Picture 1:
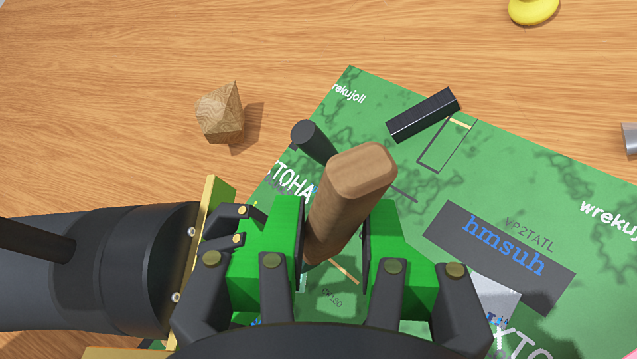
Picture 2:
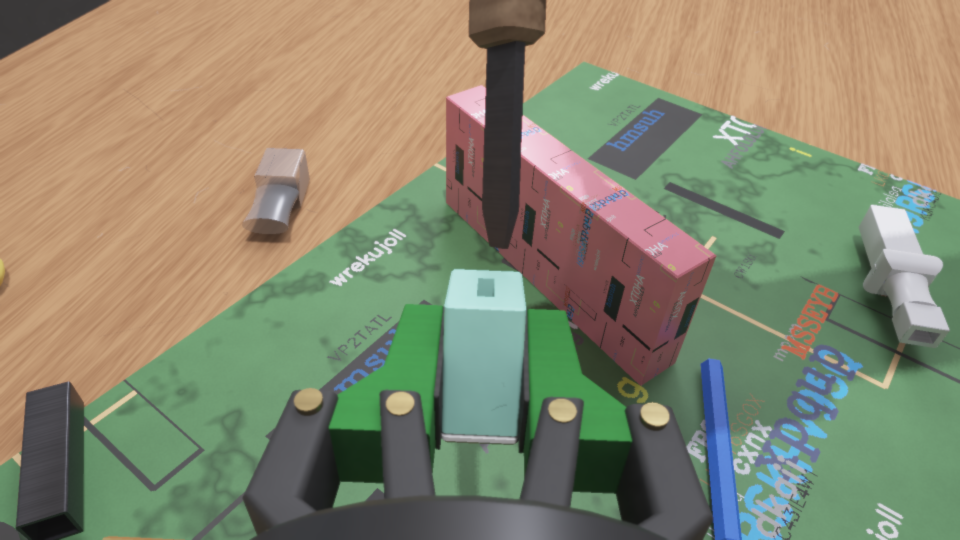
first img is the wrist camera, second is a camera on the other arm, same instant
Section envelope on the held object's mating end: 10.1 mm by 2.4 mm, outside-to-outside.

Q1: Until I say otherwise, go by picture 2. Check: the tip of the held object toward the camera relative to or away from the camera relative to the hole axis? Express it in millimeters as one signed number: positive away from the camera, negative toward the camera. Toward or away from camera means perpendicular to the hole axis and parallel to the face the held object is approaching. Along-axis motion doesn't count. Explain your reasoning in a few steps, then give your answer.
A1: Picture 2: tip at (498, 247), hole at (486, 287)
Picture 1: tip at (306, 270), hole at (279, 264)
Let g be the gap along the axis, d the offset away from picture 2's camera, and s the offset to the right in picture 2
s ≈ 2.2 mm
In picture 2 it looks 8.4 mm out along the axis: 0.95 g + 0.32 d = 8.4
In picture 1 it looks 10.1 mm across the axis (right is positive): 0.85 d - 0.52 s = 10.1
Solving: g = 4.4 mm, d = 13.2 mm
=> 13.2
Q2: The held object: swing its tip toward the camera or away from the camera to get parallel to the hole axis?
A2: Away
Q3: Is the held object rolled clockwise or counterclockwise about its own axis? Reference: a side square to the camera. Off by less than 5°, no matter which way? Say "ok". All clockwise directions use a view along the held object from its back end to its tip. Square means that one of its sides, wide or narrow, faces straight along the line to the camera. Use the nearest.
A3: Counterclockwise
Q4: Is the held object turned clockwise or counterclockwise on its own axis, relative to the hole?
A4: Counterclockwise
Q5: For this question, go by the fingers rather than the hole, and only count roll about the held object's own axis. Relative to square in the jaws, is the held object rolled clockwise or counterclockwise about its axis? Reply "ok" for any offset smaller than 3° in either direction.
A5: Counterclockwise
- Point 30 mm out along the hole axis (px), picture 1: (271, 246)
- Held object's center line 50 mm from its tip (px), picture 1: (323, 239)
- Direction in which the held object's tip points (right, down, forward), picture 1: [-0.14, 0.39, 0.91]
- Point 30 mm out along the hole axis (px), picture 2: (492, 128)
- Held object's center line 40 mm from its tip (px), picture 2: (505, 49)
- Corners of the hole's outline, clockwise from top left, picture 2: (478, 278), (494, 278), (494, 297), (476, 296)
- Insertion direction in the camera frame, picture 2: [-0.04, 0.95, 0.29]
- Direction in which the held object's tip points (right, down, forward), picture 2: [-0.03, 0.99, 0.14]
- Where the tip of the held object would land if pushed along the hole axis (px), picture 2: (497, 267)
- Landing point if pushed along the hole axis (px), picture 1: (307, 272)
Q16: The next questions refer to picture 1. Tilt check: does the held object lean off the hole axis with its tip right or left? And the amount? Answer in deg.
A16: Left, 9°
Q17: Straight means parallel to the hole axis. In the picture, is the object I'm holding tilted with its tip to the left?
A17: Yes
